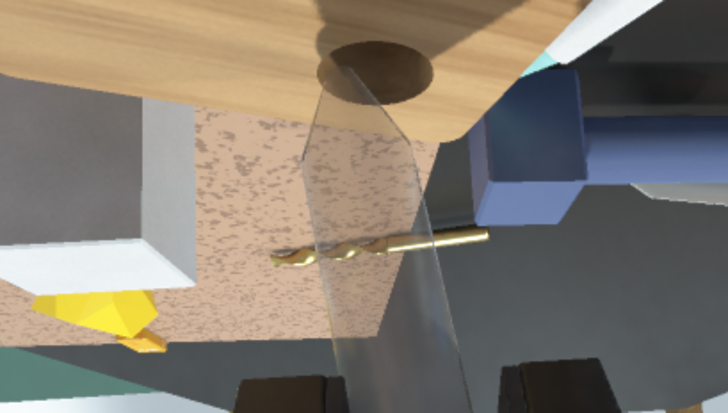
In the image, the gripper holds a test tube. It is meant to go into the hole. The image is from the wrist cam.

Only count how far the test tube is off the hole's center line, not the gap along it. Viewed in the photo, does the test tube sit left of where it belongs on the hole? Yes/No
Yes
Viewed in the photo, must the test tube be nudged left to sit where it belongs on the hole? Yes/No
No
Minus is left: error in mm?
-5 mm
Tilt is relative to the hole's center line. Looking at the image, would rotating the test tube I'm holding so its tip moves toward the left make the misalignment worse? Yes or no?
Yes
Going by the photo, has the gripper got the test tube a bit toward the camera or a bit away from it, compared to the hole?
A bit toward the camera, 1 mm.
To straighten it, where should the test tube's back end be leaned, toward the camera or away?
It should be leaned away from the camera.
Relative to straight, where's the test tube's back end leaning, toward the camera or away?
It's leaning toward the camera.
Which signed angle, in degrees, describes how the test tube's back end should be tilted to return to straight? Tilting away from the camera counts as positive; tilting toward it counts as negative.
+8°
